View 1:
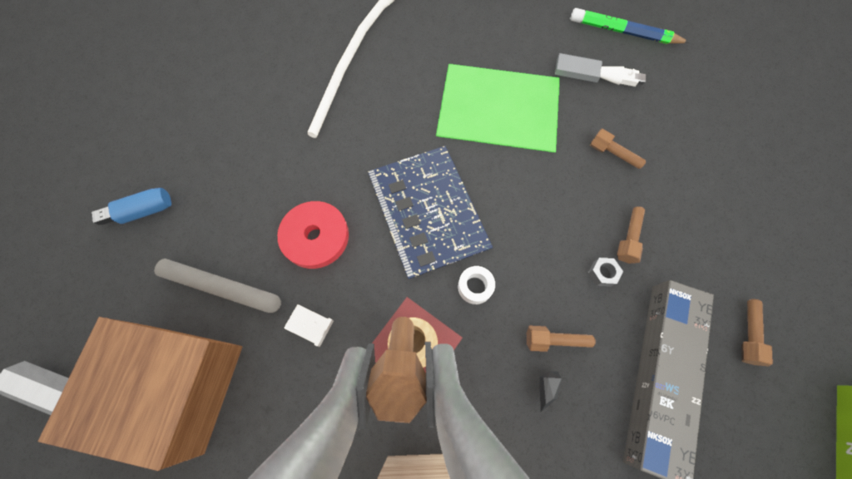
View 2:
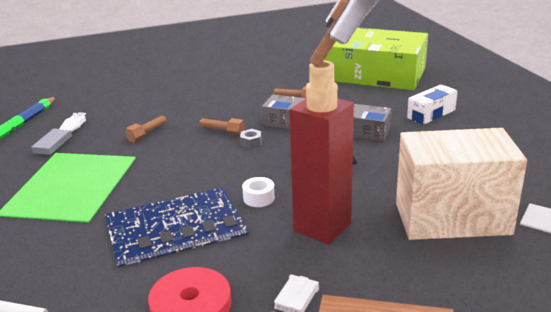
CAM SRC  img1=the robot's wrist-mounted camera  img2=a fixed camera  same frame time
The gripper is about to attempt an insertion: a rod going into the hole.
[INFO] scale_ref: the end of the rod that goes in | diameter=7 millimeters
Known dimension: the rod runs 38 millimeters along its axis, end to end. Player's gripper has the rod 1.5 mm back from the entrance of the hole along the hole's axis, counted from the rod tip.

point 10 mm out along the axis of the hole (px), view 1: [410, 336]
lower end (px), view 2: [314, 64]

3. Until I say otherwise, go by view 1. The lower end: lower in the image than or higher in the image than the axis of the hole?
higher

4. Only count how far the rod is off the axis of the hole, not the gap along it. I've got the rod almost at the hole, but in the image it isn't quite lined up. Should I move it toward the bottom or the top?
bottom

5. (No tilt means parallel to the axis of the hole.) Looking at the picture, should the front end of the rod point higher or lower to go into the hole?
lower

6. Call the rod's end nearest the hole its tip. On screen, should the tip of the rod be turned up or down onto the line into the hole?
down
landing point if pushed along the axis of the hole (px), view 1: [403, 326]
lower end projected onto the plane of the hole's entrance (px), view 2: [314, 66]
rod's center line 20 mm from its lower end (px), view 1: [400, 357]

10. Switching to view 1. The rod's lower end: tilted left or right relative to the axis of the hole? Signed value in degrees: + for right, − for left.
-1
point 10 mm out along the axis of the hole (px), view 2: [321, 47]
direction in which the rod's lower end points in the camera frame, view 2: [-0.50, 0.76, 0.41]
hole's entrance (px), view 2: [321, 64]
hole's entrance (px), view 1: [411, 339]
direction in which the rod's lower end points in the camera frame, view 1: [-0.02, -0.21, 0.98]
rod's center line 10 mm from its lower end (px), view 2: [323, 49]
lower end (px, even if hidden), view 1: [403, 325]
